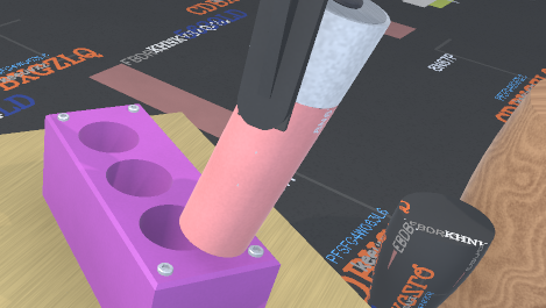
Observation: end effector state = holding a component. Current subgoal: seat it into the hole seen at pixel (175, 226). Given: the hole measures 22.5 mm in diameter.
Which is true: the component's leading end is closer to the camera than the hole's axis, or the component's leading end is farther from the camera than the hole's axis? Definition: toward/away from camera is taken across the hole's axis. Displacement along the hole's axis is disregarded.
Closer
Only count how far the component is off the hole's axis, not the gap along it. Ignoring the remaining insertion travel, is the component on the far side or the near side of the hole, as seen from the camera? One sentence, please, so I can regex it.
It is on the near side.
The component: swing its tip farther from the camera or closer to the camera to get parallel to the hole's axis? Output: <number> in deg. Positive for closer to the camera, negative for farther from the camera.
0.6
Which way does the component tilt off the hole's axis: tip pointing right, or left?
Left
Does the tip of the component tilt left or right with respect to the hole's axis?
Left
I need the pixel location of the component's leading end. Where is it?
[213, 232]
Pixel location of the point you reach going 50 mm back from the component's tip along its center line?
[298, 82]
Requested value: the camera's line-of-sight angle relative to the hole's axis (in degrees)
52.9°
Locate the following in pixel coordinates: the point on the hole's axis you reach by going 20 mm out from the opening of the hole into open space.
[187, 171]
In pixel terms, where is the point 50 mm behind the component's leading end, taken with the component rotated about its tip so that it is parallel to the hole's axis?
[256, 70]
